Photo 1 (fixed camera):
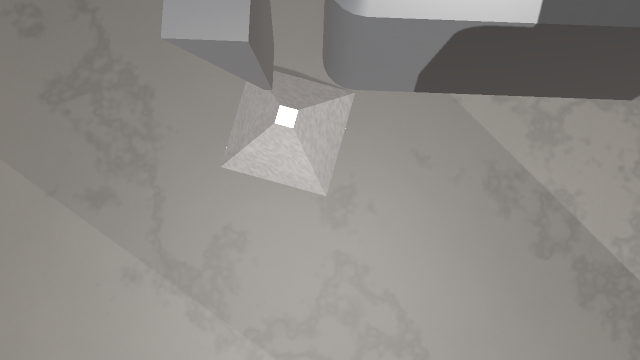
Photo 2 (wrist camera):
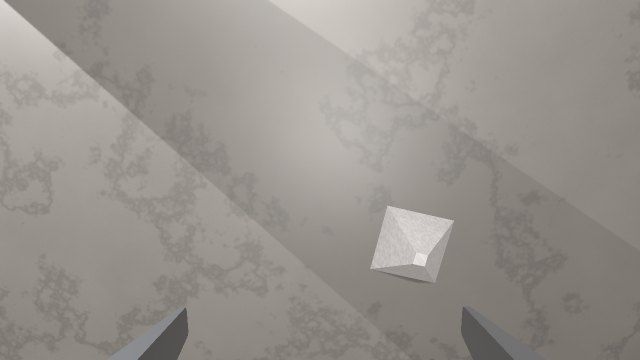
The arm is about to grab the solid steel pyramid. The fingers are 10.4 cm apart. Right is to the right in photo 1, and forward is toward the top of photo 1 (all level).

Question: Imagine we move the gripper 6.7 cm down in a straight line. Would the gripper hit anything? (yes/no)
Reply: yes
